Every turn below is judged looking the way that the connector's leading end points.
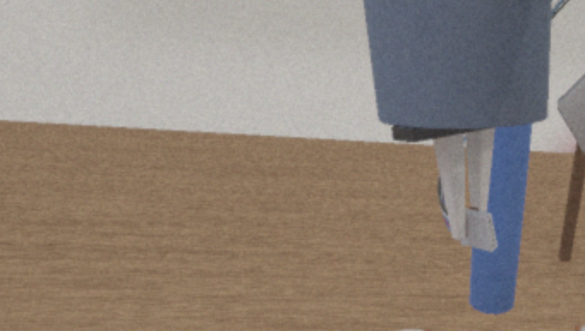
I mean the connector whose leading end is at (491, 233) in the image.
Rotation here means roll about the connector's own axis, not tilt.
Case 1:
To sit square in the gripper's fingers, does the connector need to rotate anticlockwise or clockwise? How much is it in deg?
14.3° anticlockwise
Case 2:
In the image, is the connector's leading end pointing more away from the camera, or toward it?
toward
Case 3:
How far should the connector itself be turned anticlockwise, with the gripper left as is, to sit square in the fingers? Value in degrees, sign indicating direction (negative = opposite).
14.3
